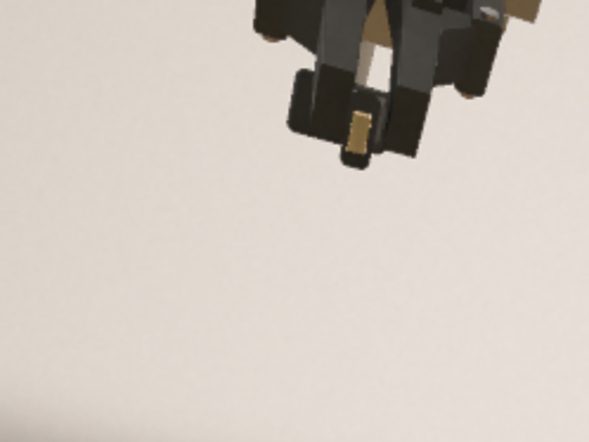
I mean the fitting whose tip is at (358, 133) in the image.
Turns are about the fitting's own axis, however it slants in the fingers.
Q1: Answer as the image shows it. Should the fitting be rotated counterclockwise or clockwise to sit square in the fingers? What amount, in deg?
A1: 0 degrees
